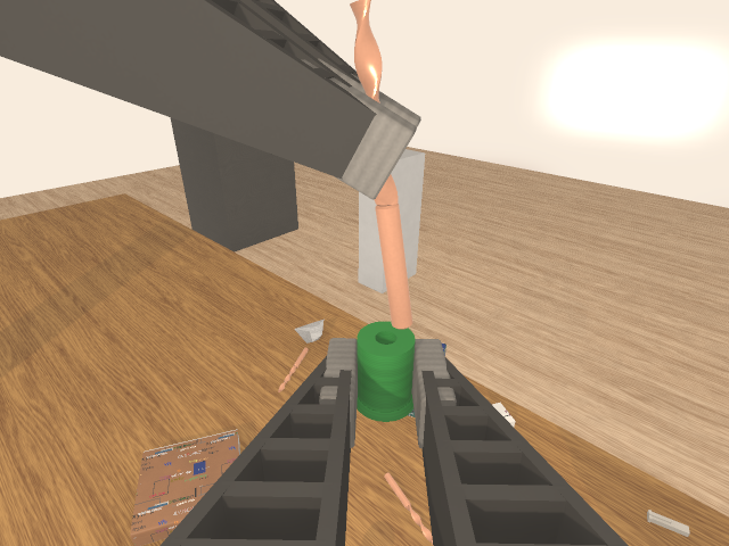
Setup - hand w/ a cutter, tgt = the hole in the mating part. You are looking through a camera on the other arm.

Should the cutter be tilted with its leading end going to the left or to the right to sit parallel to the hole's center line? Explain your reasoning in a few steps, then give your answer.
Leading end at [402, 324]
50 mm back along its center line: [378, 142]
If it were straight, that would be at [410, 142]
The difference has a component of 32.4 px to the left
At about 4.37 px/mm, that's 32.4 / 4.37 = 7.4 mm
Its rear end leans asin(7.4 / 50) = 9° that way, so its leading end points to the right
Answer: left
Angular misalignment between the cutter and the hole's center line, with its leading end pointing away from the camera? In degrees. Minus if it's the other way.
-3
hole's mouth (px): [386, 337]
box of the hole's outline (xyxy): [375, 331, 396, 344]
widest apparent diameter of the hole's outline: 22 px
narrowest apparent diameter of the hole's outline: 13 px
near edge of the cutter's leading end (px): [402, 329]
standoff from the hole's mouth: 5.2 mm
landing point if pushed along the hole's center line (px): [401, 339]
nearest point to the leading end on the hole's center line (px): [386, 322]
